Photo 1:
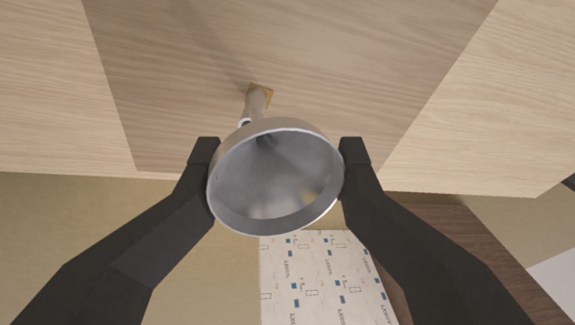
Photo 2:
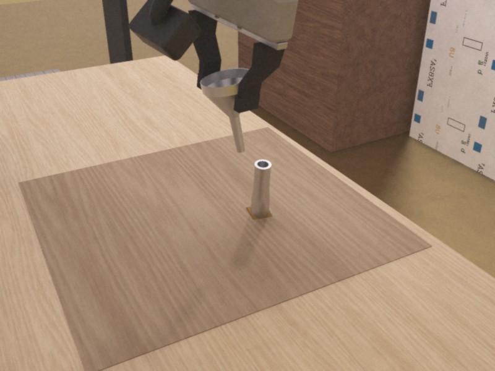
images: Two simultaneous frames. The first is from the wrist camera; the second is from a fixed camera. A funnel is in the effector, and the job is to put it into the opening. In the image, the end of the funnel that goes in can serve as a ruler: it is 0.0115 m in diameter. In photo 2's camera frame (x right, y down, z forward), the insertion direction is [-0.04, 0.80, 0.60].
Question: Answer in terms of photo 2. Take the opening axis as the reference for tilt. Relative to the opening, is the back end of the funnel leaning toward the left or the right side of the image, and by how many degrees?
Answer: Toward the left side, 13 degrees
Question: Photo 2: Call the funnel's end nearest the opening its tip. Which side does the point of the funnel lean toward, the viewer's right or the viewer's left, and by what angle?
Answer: The viewer's right, 13°
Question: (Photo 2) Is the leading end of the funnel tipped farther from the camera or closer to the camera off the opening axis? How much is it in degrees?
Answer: 7 deg closer
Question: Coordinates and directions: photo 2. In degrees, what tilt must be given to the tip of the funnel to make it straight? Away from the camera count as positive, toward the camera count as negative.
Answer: +7°
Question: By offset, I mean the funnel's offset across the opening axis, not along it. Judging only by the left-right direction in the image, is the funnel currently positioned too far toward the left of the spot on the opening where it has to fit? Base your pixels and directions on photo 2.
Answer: Yes
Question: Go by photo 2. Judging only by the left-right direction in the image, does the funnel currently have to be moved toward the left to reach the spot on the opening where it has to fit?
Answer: No
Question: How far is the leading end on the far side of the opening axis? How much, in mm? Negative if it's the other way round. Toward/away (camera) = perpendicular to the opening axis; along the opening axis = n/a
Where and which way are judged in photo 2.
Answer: -8.2
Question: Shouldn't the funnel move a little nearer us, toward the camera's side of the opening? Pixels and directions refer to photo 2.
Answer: No
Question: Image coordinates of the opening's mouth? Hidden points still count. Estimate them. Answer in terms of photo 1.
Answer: (248, 127)
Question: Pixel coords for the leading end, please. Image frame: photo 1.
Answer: (255, 113)
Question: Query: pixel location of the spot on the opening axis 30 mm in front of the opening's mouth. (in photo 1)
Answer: (243, 147)
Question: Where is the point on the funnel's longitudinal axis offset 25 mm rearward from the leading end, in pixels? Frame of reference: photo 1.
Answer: (260, 128)
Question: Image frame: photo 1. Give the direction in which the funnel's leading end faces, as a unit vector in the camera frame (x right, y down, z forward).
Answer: [-0.24, -0.55, 0.80]
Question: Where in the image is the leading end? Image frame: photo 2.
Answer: (241, 150)
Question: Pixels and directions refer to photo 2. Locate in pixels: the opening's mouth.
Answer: (262, 164)
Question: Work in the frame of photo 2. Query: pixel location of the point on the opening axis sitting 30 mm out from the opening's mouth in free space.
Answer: (264, 141)
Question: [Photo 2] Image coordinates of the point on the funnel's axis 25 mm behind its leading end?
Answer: (236, 130)
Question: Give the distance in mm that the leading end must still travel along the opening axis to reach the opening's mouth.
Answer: 22.2 mm
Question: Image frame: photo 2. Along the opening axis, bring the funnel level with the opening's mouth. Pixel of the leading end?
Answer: (240, 167)
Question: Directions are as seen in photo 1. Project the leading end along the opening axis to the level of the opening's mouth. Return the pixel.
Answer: (259, 101)
